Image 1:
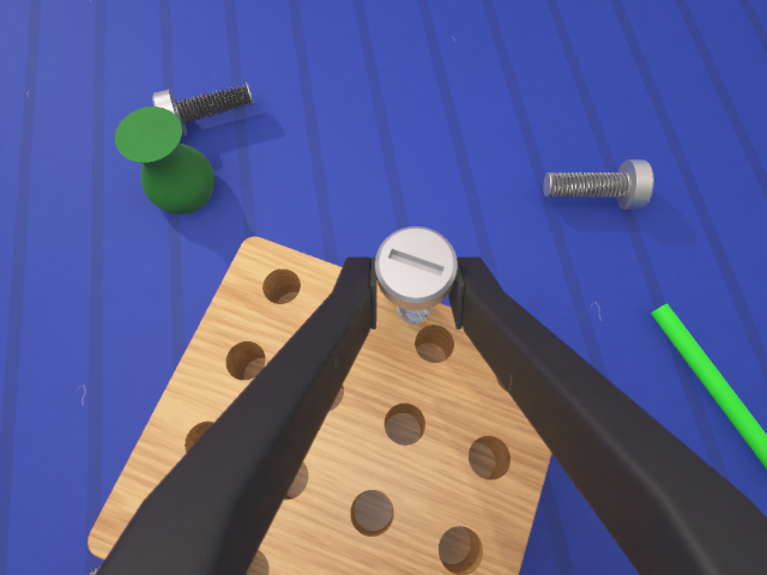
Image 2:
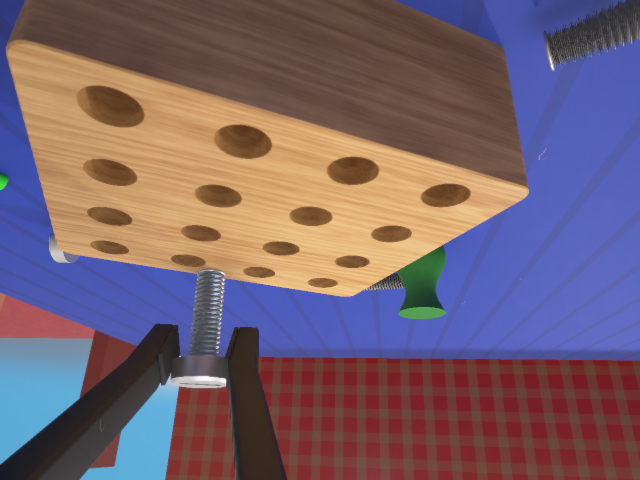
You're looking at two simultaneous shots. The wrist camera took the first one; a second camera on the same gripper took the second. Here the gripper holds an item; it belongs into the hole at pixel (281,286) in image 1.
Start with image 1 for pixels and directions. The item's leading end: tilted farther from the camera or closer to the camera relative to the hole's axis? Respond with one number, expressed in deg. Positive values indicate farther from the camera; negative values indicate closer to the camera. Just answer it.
1
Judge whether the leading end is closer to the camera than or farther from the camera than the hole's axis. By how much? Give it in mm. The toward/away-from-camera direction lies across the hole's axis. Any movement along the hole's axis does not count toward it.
Closer, 14.7 mm
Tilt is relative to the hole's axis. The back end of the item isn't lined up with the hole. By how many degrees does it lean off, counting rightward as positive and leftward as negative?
-3°
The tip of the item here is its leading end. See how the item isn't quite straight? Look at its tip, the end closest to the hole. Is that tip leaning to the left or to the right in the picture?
Right
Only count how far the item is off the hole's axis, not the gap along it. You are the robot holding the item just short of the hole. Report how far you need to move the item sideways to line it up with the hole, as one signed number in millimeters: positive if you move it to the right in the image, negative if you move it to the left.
-37.4 mm
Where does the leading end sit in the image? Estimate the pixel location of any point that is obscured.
[413, 308]
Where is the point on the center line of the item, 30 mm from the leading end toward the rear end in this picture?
[415, 273]
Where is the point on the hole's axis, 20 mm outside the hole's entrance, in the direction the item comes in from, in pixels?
[268, 260]
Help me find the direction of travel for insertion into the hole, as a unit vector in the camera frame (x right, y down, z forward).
[0.00, 0.34, 0.94]
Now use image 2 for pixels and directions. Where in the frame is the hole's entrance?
[322, 283]
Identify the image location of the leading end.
[211, 273]
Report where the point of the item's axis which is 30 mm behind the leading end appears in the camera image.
[203, 359]
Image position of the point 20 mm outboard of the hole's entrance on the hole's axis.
[320, 337]
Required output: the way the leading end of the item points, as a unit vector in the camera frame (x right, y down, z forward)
[-0.01, -0.90, 0.43]
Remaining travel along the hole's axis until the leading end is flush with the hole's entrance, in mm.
0.4 mm
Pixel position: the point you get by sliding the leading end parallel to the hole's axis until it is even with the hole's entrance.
[211, 272]
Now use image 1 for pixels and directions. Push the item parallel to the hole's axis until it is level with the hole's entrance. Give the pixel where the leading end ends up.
[413, 308]
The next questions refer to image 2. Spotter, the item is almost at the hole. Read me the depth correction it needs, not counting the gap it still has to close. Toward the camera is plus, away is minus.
-3.0 mm
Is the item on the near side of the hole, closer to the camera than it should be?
Yes
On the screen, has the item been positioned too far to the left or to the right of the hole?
It has been positioned too far to the left.
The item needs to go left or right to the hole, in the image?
Right
